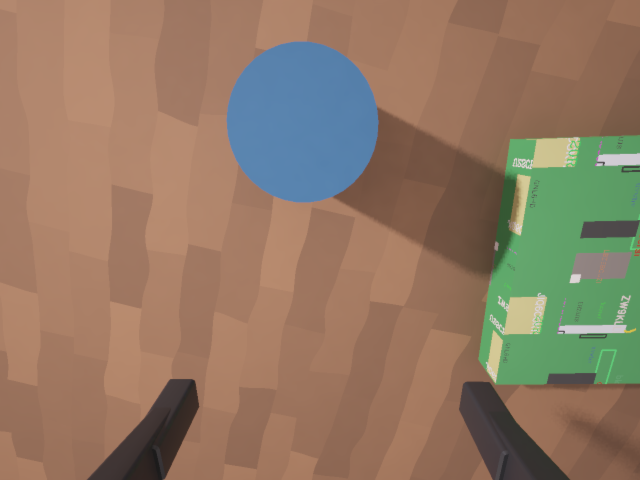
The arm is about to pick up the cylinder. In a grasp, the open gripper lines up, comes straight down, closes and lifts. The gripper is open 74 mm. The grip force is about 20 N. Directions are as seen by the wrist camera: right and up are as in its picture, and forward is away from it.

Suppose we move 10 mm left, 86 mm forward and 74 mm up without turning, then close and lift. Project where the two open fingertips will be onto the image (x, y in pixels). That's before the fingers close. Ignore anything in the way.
(239, 185) and (373, 184)

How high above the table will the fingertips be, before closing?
29 mm

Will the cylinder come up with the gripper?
No

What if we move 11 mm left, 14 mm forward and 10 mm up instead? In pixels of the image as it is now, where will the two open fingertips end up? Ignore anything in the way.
(181, 343) and (407, 344)

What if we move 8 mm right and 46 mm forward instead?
(257, 341) and (431, 342)

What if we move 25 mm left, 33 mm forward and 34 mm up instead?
(165, 264) and (356, 264)

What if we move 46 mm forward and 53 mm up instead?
(239, 217) and (412, 217)

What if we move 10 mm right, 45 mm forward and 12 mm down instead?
(261, 371) and (436, 372)

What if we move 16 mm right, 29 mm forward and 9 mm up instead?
(270, 333) and (469, 334)

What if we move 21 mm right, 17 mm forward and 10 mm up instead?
(278, 340) and (499, 342)
